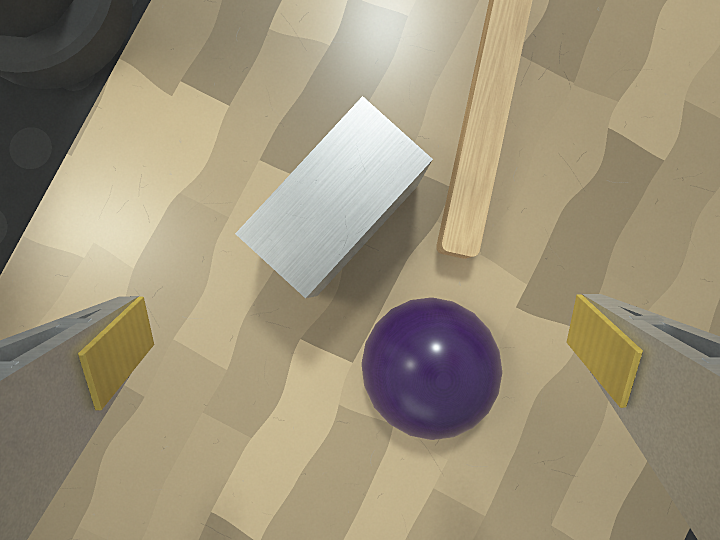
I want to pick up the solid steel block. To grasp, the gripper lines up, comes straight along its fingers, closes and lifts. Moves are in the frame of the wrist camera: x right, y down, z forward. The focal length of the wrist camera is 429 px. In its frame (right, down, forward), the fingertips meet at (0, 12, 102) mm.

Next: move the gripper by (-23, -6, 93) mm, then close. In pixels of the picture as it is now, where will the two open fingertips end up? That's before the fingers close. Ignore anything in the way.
(198, 284) and (418, 283)

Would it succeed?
No.

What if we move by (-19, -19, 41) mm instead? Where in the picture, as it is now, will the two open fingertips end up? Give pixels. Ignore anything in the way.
(151, 247) and (452, 246)

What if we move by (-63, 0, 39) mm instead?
(15, 306) and (320, 305)

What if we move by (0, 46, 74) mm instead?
(238, 411) and (481, 410)

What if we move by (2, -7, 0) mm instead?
(156, 290) and (577, 288)

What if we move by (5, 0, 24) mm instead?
(207, 311) and (548, 309)

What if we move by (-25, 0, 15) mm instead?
(85, 316) and (452, 314)

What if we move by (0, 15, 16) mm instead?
(177, 368) and (542, 366)
